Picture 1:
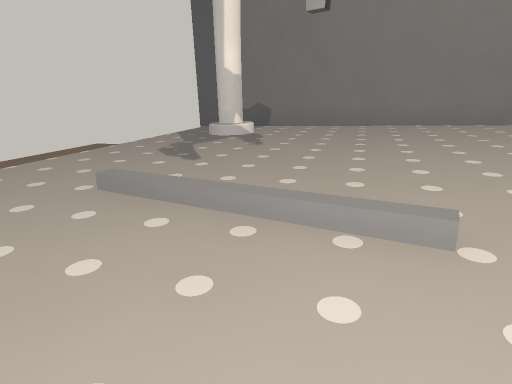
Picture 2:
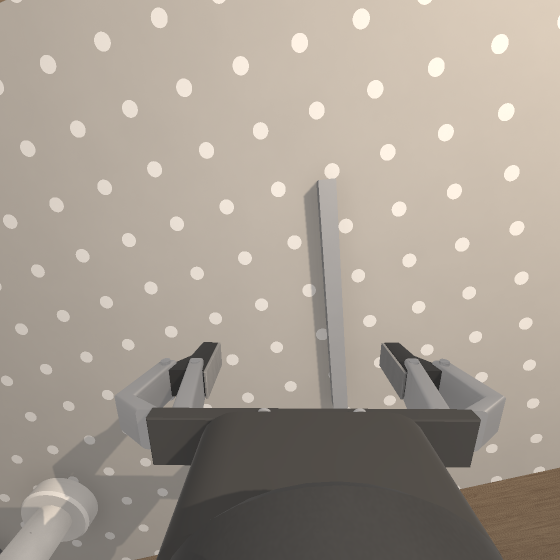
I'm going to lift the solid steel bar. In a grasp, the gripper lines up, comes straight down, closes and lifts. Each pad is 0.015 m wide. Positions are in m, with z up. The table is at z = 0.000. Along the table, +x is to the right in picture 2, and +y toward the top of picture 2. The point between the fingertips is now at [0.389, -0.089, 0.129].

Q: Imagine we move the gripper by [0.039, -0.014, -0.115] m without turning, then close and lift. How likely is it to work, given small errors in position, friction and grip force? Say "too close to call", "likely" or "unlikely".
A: too close to call
